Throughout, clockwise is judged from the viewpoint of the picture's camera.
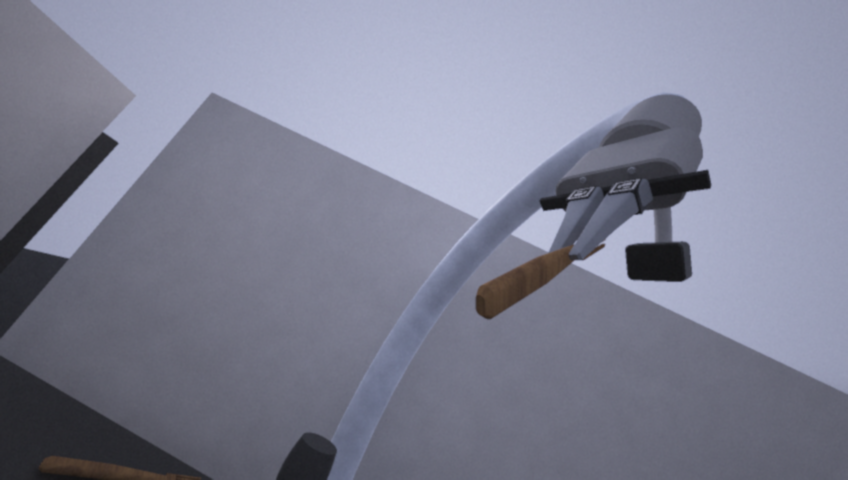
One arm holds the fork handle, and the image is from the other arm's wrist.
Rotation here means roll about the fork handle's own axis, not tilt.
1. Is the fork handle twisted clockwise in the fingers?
yes
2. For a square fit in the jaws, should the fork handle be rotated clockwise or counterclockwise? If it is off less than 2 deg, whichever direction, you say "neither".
counterclockwise
